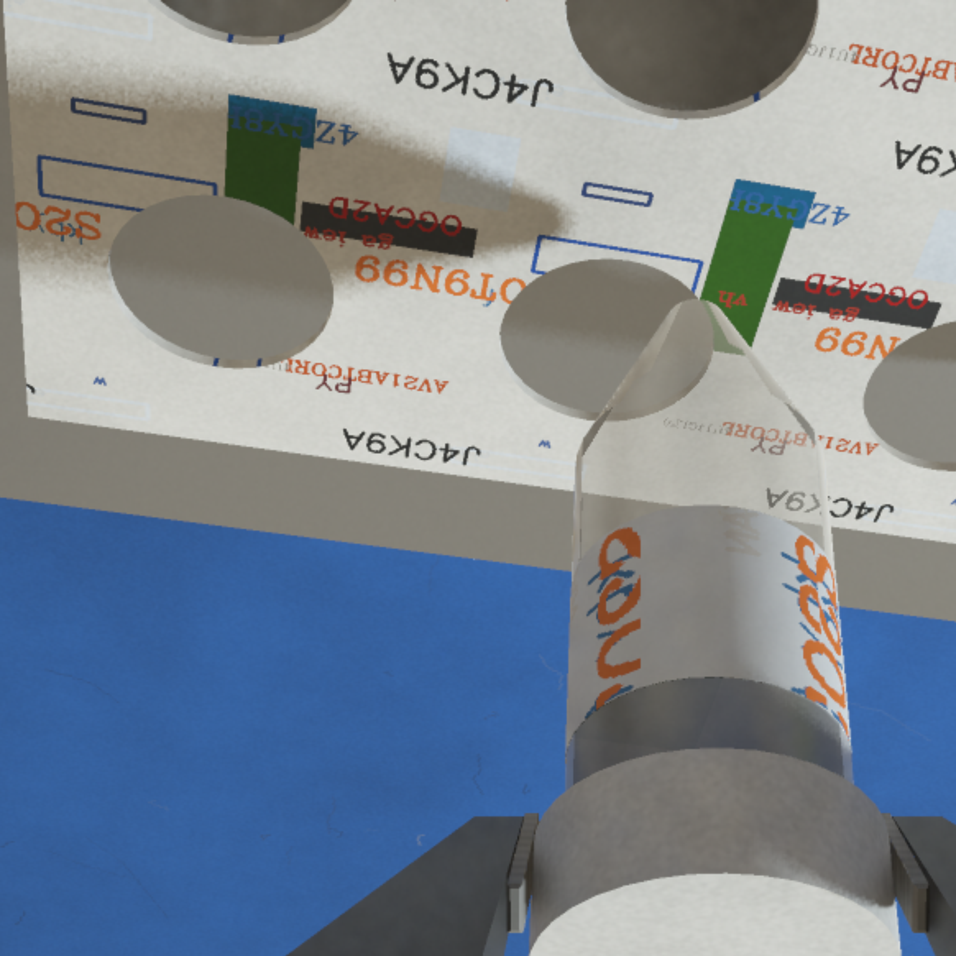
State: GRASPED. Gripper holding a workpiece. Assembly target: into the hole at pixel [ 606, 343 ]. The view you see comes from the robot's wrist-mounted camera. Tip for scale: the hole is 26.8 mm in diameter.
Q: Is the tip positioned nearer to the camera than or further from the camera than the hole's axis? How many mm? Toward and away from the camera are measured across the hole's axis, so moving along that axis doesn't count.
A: 16 mm nearer
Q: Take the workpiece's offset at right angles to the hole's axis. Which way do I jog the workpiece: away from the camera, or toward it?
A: away
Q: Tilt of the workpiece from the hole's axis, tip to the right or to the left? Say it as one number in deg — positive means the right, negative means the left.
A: 1
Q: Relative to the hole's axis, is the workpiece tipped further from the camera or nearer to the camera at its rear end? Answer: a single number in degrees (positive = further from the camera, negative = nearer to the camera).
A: 1
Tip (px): (695, 321)
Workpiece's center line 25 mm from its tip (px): (700, 483)
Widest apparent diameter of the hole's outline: 214 px
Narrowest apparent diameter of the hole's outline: 161 px
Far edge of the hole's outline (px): (609, 421)
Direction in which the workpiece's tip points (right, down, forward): [0.00, -0.77, 0.64]
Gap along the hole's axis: 15 mm
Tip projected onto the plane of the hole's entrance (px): (691, 236)
